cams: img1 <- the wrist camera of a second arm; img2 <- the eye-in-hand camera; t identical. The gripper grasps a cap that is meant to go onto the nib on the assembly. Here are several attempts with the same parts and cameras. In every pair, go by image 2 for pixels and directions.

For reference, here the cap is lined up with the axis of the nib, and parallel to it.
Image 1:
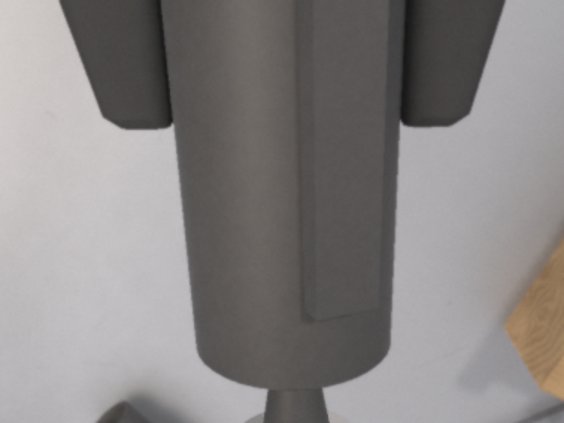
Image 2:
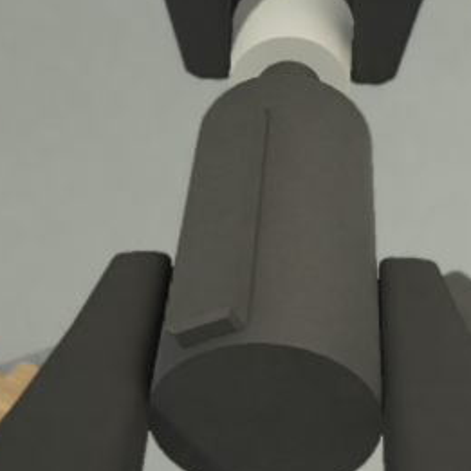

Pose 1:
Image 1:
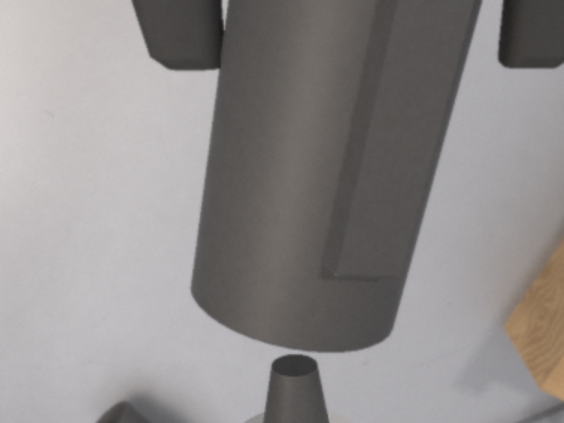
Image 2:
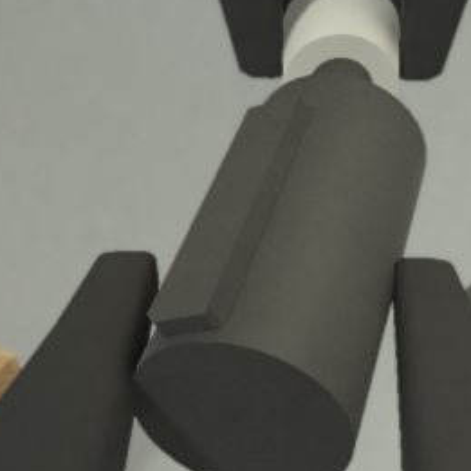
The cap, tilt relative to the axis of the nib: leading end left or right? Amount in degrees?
12.1 deg right
